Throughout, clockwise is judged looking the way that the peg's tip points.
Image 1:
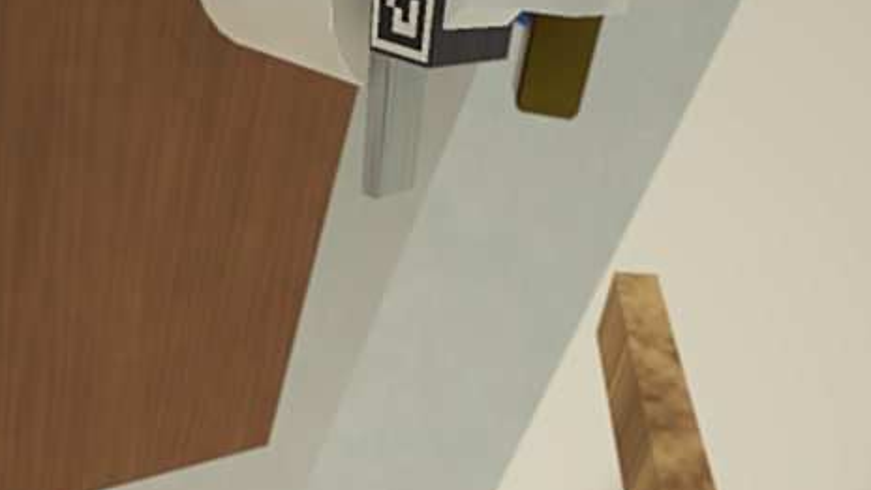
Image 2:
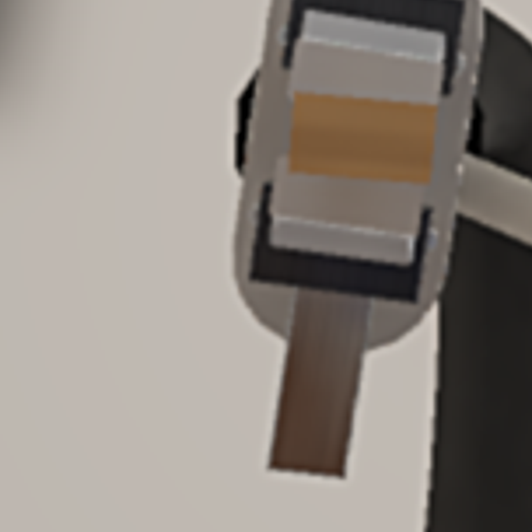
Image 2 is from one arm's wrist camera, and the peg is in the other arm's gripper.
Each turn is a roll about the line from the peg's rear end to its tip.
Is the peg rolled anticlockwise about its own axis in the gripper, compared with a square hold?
No
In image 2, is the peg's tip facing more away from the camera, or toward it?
Toward
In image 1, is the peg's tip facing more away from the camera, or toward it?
Away
